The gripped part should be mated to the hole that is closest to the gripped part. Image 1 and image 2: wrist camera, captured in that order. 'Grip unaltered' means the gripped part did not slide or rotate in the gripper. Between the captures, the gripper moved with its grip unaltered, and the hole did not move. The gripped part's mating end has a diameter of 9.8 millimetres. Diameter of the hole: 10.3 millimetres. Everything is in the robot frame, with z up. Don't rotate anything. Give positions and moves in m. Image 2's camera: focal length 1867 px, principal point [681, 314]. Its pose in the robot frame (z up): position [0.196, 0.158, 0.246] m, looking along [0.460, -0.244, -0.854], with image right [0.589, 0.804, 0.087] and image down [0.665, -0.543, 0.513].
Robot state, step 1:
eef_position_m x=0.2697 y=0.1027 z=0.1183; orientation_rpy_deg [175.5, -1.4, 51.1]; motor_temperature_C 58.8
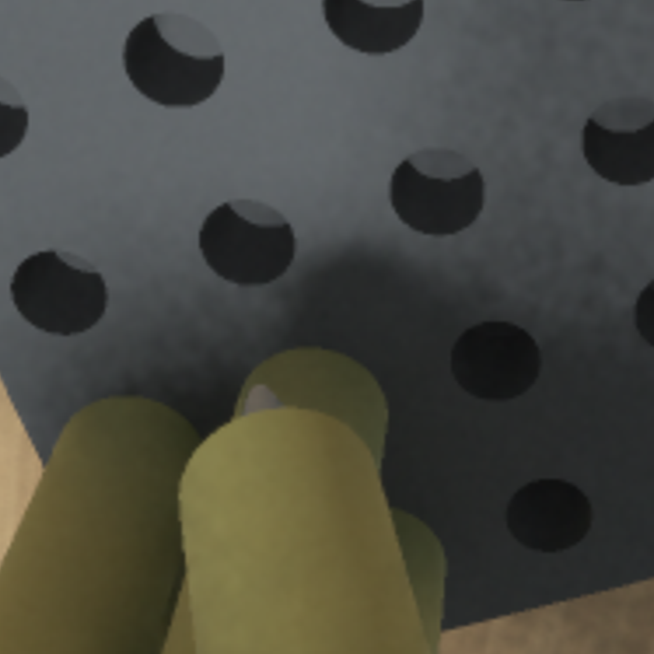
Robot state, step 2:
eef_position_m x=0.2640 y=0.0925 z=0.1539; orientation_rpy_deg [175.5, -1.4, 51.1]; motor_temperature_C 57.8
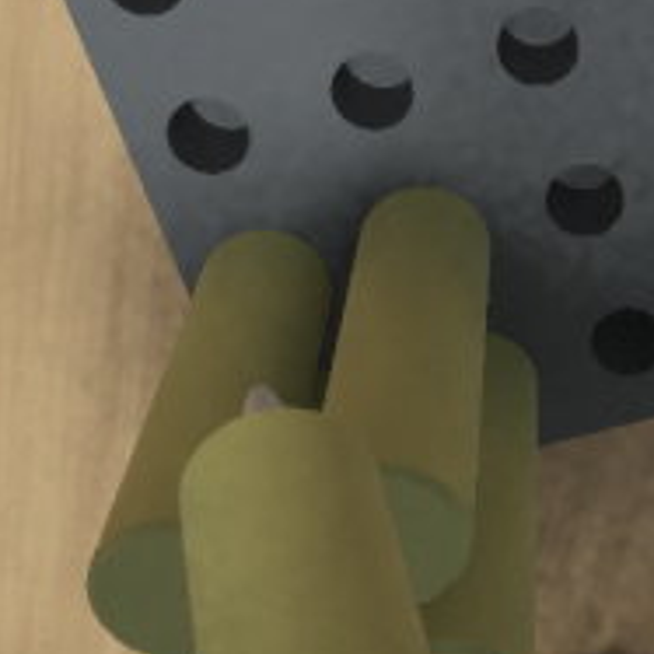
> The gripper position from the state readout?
x=0.2640 y=0.0925 z=0.1539
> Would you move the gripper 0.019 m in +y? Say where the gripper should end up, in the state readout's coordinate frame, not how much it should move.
x=0.2640 y=0.1115 z=0.1539
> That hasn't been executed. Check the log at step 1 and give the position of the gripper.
x=0.2697 y=0.1027 z=0.1183
